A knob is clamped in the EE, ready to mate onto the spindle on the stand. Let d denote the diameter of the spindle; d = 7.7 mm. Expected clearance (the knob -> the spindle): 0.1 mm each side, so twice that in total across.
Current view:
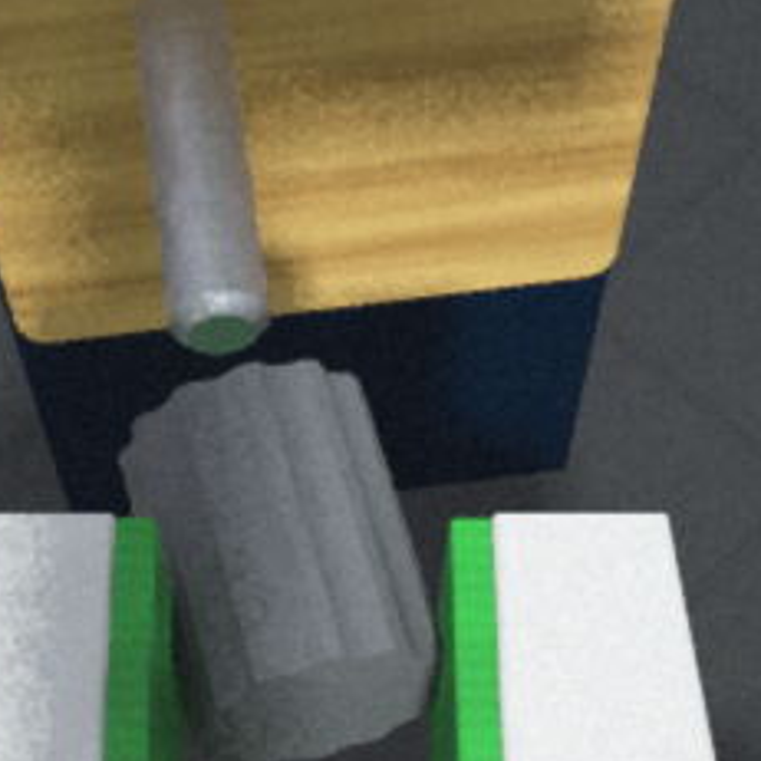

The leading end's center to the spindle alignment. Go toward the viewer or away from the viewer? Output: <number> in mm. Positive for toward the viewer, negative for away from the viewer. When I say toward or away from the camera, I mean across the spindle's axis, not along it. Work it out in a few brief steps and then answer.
Leading end at [244, 432], spindle at [221, 334]
Gap along the axis ≈ 15.4 mm
Pushed straight on, it lands at [218, 237]
Its miss has a component of 96.3 px toward the viewer
Scale that way ≈ 8.07 px/mm
Offset = 96.3 / 8.07 = 11.9 mm
Final answer: -11.9
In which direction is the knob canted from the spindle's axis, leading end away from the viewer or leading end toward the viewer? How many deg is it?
1° toward
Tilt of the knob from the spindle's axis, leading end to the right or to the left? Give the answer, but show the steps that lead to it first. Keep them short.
Leading end at [244, 432]
20 mm back along its center line: [325, 711]
If it were straight, that would be at [281, 718]
The difference has a component of 44.4 px to the right
At about 16.47 px/mm, that's 44.4 / 16.47 = 2.7 mm
Its back end leans asin(2.7 / 20) = 8° that way, so its leading end points to the left
Final answer: left
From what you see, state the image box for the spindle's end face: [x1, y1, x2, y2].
[186, 314, 256, 353]
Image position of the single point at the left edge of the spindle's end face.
[186, 338]
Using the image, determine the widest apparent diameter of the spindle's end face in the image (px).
70
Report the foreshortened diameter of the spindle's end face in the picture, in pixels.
38
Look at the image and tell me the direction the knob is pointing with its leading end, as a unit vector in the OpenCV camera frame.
[-0.26, -0.89, 0.37]
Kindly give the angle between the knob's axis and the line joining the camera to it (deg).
61
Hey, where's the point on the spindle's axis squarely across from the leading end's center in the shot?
[244, 517]
